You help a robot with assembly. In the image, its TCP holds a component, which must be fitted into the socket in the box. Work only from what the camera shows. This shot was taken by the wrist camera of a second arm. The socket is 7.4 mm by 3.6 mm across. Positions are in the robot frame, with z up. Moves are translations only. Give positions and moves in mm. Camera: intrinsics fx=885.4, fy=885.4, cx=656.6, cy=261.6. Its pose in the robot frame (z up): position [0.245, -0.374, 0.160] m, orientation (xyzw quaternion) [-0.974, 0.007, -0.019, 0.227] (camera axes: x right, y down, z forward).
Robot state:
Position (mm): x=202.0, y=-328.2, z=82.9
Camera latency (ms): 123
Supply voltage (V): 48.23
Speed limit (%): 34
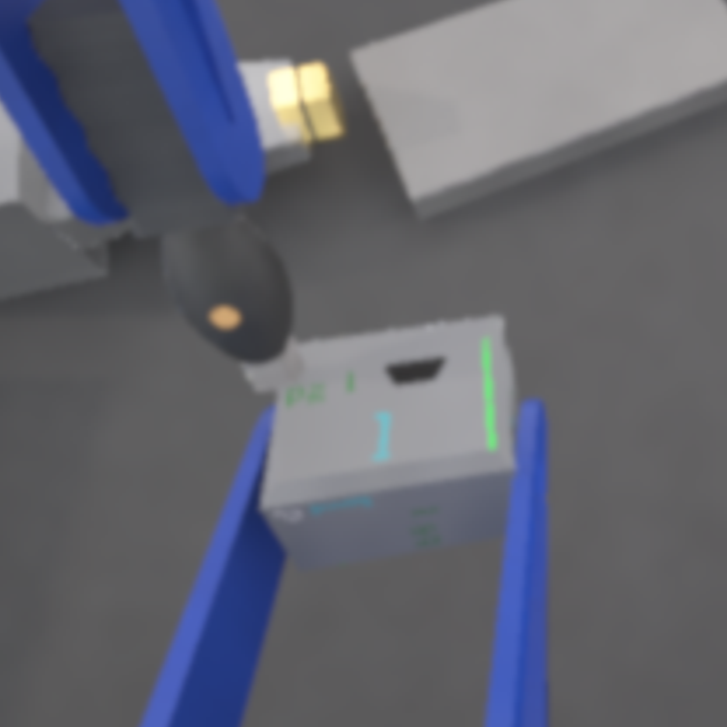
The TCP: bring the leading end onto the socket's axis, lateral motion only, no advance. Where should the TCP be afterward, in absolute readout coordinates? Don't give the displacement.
x=218.0, y=-327.0, z=83.0
